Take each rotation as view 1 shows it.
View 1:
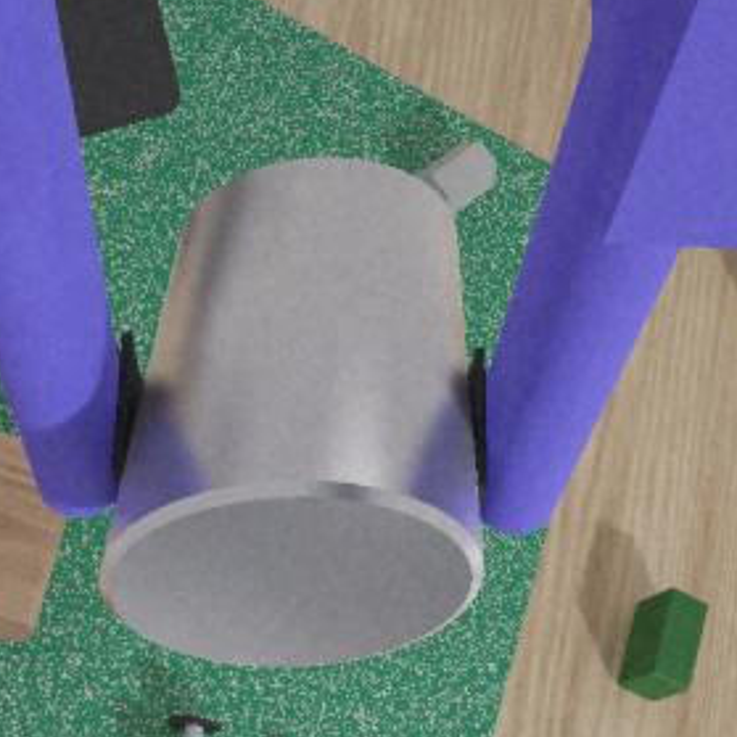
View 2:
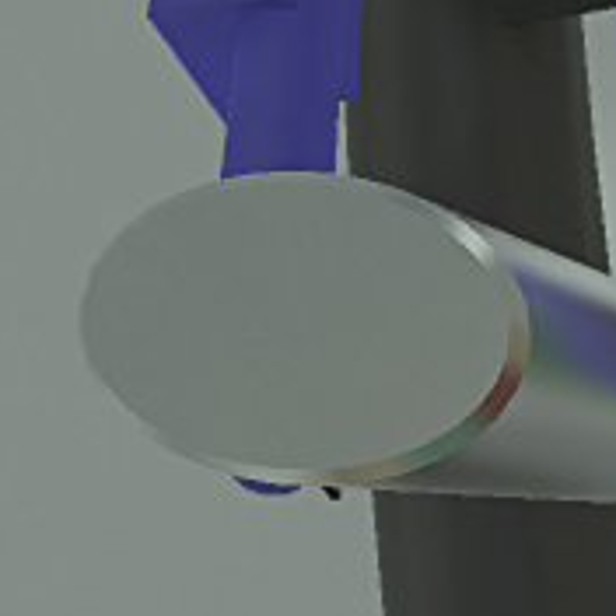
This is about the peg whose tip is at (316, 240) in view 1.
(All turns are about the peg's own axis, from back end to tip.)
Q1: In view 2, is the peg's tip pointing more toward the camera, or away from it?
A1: Toward
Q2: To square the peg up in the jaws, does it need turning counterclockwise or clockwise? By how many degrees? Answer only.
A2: 9° clockwise
